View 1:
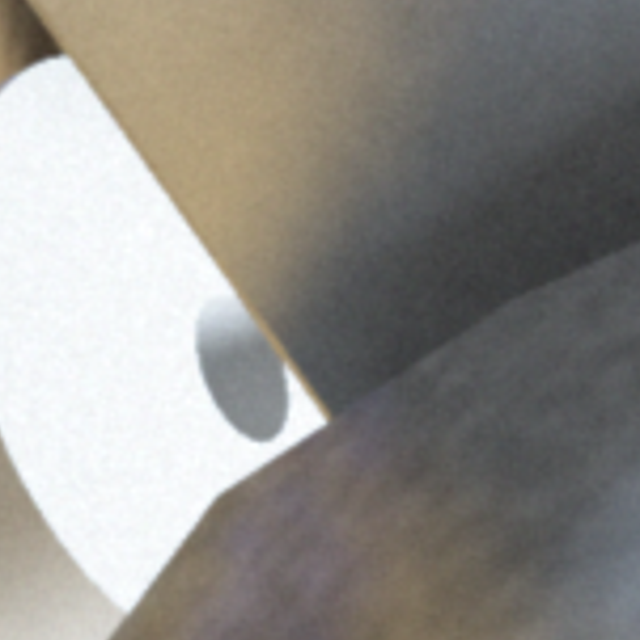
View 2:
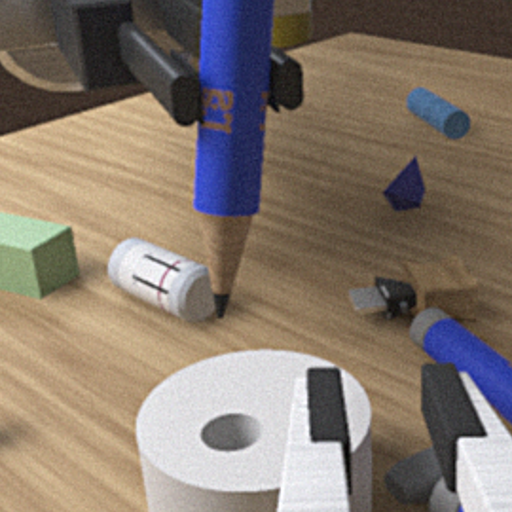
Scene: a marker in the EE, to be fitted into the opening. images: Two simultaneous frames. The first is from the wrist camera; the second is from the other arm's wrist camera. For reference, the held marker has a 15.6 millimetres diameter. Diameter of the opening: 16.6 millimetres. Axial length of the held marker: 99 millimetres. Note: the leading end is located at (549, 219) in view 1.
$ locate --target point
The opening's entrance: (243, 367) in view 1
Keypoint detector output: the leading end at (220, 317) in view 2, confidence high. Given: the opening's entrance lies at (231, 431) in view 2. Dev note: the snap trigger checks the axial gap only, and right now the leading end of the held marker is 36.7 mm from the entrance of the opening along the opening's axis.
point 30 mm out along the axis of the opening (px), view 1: (488, 254)
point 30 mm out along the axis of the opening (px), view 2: (221, 335)
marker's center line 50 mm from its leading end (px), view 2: (232, 111)
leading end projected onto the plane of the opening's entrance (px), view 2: (232, 437)
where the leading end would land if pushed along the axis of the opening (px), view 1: (252, 357)
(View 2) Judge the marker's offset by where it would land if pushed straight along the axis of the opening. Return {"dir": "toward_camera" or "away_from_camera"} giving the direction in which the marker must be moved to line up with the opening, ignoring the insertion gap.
{"dir": "away_from_camera"}
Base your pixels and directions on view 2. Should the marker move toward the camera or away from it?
away
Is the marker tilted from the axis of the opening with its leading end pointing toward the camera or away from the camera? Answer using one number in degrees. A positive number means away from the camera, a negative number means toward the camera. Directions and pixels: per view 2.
-9
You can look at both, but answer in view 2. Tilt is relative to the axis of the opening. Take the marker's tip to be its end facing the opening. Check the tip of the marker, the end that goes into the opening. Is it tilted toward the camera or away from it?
Toward the camera
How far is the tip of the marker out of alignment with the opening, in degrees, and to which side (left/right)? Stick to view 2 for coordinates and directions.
9 degrees, left
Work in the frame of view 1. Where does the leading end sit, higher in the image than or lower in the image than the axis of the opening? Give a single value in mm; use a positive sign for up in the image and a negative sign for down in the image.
0.6
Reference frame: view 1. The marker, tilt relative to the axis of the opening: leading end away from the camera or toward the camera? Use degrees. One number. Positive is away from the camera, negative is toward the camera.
11
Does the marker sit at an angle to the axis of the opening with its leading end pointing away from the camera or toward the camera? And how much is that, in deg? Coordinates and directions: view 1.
away, 11°
